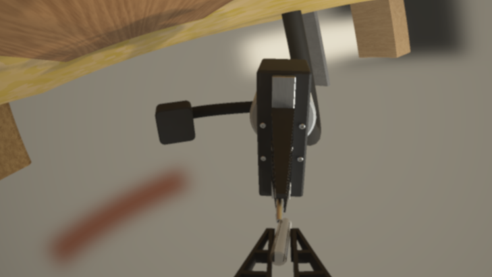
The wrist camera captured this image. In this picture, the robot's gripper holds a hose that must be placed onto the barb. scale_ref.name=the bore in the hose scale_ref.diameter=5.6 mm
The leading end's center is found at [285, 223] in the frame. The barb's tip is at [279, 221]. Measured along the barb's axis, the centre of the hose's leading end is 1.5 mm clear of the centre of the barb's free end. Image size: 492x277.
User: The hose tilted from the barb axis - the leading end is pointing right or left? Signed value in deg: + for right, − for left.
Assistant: +4.7

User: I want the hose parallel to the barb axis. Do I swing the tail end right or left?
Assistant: Right

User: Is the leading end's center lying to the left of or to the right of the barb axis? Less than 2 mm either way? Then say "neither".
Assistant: Right

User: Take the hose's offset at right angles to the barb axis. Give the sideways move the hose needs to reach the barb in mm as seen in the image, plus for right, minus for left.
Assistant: -3.3 mm

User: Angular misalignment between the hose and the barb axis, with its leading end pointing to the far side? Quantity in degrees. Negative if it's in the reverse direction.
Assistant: +22.9

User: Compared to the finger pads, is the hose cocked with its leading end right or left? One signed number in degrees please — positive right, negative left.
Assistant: +4.8
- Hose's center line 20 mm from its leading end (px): [282, 238]
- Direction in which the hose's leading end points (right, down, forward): [0.05, -0.02, 1.00]
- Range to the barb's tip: 16.4 cm
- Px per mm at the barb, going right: 1.7
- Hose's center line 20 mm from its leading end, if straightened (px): [285, 249]
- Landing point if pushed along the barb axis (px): [285, 221]
